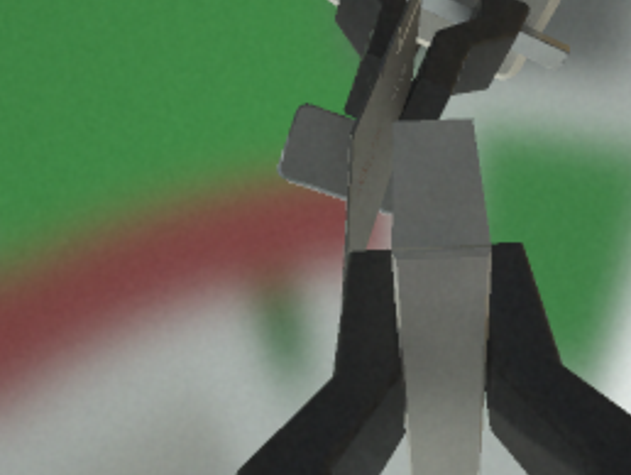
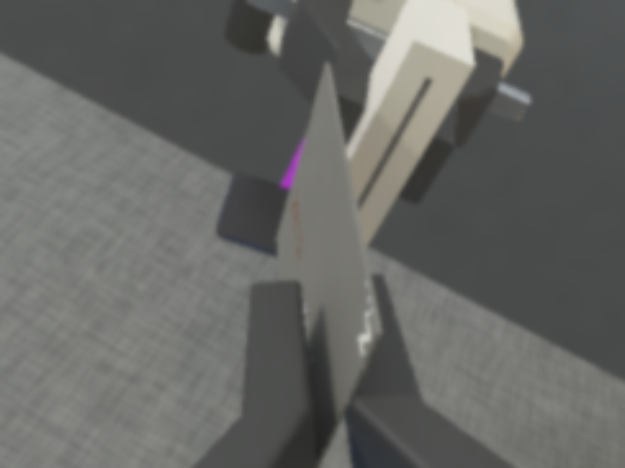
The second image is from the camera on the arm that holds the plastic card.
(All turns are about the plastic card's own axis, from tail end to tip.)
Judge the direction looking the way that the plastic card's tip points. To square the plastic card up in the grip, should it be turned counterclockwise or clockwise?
counterclockwise
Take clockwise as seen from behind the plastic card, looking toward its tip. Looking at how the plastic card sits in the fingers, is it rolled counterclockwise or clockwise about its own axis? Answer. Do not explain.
clockwise
